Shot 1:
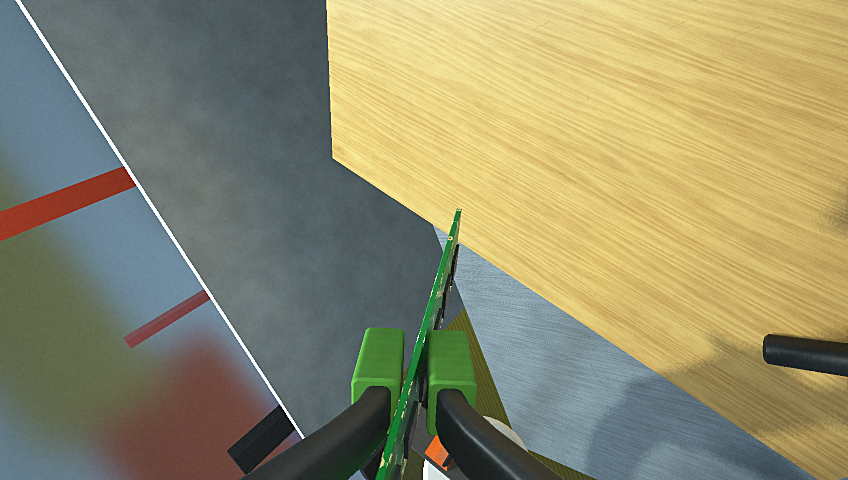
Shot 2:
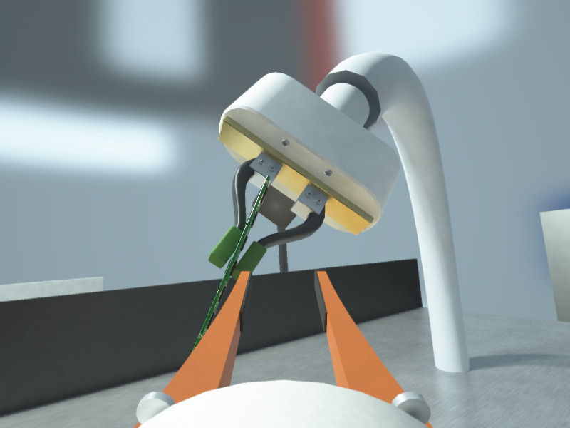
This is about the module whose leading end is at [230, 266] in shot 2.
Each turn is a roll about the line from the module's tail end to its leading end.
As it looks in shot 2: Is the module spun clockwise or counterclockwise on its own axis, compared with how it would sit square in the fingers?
Counterclockwise

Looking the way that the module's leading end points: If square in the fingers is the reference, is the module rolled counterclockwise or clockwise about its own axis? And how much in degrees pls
Clockwise, 12°

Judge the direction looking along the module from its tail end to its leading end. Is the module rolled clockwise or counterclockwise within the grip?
Clockwise
